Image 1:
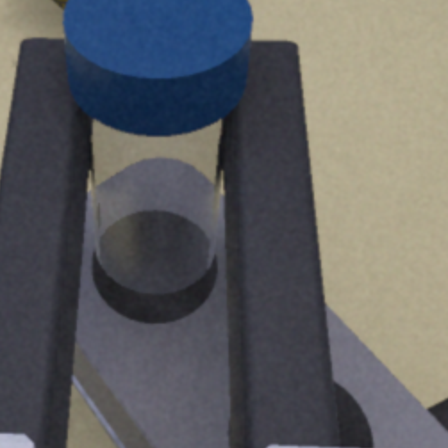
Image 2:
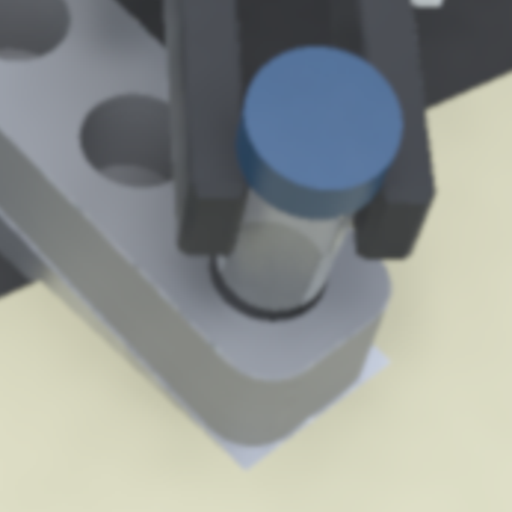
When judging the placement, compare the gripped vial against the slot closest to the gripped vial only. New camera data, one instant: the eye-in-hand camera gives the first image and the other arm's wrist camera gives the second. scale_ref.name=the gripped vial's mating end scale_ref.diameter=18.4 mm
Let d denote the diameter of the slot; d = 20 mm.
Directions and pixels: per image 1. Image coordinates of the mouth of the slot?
x=154, y=264
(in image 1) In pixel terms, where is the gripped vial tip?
x=155, y=247
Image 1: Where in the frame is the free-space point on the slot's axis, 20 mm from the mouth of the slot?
x=154, y=199
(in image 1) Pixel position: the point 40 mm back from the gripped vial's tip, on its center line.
x=157, y=49
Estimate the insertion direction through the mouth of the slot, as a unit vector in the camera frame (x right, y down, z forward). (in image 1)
[0.05, 0.58, 0.81]
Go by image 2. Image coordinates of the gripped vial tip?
x=272, y=260
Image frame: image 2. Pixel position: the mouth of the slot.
x=268, y=270
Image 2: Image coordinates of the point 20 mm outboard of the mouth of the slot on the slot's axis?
x=287, y=197
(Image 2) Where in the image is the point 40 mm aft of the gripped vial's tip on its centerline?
x=316, y=137
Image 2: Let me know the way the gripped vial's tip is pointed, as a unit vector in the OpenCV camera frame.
[-0.13, 0.28, 0.95]
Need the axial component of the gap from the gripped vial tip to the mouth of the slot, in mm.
4 mm
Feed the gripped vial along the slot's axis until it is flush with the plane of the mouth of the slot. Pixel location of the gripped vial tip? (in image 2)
x=268, y=275
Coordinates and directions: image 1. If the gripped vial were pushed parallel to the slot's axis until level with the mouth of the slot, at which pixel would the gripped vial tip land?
x=155, y=259
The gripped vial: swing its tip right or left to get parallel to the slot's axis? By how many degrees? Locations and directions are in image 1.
0°
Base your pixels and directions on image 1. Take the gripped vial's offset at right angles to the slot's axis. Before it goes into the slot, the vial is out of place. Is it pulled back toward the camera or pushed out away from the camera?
Pushed out
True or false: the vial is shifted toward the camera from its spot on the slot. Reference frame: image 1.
False
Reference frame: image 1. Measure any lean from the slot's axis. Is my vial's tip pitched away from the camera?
No.
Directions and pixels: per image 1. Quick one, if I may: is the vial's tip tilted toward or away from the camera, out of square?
Toward
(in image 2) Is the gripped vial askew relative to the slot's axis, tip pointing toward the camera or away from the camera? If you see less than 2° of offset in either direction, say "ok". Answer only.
Away
